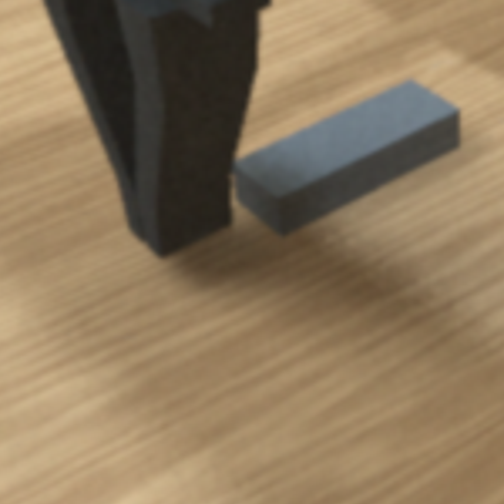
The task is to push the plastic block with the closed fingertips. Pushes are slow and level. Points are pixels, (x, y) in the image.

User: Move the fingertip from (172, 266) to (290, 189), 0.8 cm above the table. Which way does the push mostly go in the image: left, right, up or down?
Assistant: right

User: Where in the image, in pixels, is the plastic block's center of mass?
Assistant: (349, 154)

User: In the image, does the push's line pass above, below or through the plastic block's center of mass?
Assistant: Through it

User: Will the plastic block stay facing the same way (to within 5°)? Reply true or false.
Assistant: true
